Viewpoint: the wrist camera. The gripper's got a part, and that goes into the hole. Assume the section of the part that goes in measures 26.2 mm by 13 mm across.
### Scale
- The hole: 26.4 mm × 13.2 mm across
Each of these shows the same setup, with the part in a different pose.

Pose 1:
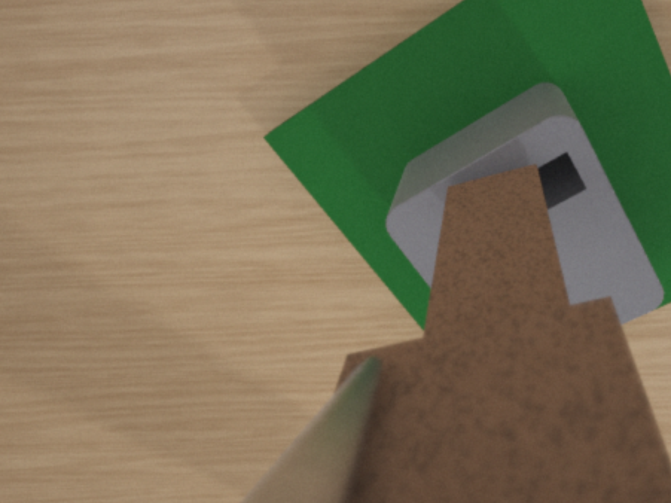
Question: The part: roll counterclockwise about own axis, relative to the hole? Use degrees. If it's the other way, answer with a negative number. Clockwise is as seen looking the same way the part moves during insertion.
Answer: -16

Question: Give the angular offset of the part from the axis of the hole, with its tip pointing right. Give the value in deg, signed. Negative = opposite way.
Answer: 0

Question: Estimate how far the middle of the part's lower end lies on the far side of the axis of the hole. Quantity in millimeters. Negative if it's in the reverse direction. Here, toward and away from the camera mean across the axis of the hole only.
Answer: -2

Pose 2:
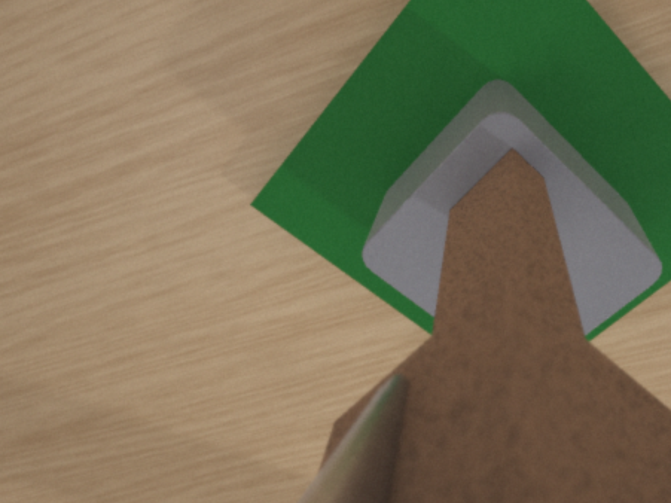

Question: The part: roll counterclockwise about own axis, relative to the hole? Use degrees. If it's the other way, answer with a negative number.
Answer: 0

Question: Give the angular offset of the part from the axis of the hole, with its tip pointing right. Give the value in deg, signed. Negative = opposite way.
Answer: 0

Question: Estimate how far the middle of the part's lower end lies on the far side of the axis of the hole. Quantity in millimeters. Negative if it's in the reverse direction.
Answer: 0

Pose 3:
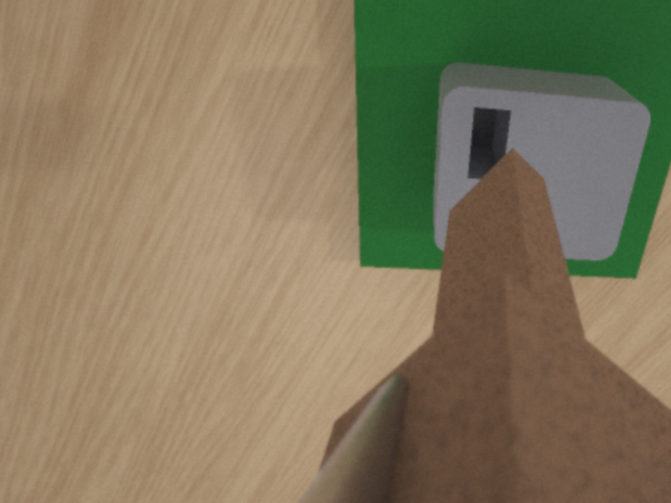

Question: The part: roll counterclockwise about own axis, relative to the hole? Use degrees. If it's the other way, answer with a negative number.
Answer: -38

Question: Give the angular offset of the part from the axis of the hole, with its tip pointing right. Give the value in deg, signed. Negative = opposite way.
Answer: 5

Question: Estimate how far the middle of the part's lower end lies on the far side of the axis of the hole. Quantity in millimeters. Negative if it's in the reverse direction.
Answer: -1

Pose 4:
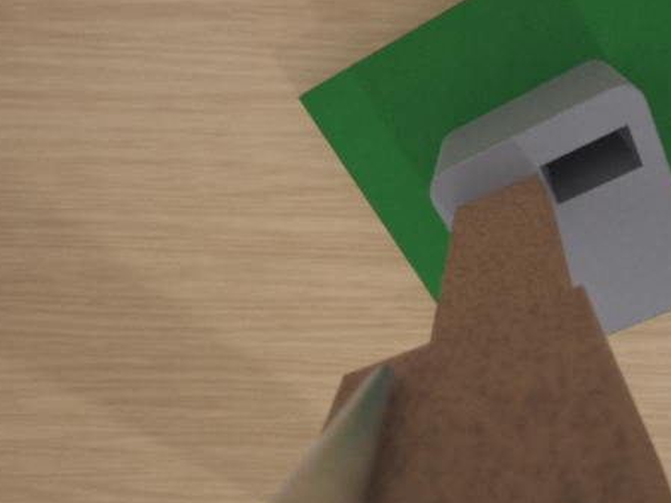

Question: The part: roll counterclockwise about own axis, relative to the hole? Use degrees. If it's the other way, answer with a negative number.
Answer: -2

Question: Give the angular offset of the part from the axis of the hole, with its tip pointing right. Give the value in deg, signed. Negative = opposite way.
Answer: 0

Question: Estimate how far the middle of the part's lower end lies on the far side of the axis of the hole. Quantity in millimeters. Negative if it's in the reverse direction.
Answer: 5

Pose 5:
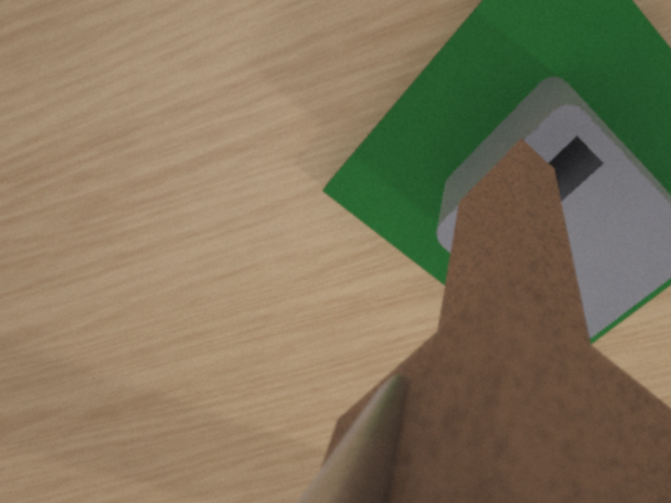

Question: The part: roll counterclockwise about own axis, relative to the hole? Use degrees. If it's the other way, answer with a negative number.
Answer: 1

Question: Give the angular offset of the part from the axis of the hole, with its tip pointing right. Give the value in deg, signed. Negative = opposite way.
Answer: 2

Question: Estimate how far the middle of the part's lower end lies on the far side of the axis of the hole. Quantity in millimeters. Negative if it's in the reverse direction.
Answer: -10
